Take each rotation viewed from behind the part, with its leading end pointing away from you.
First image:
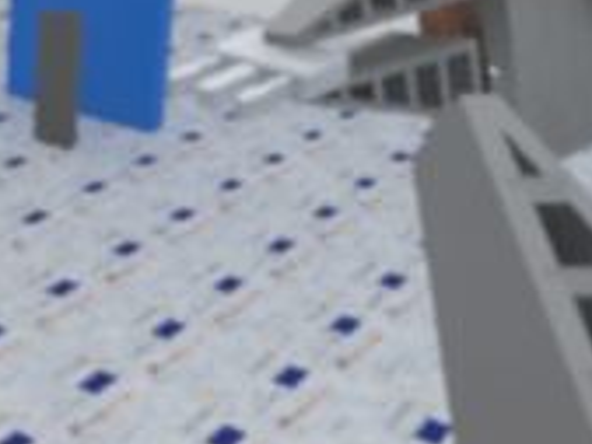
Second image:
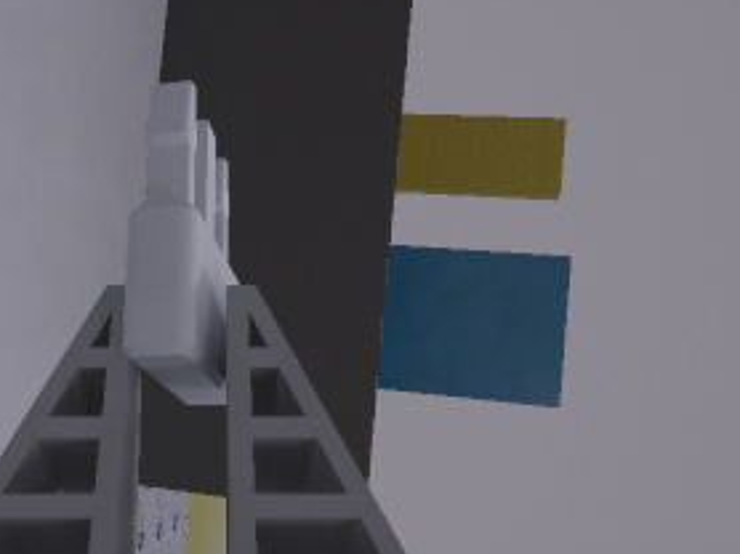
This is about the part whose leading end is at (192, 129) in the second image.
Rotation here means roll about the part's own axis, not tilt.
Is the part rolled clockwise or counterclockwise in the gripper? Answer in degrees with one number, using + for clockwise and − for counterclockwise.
-12
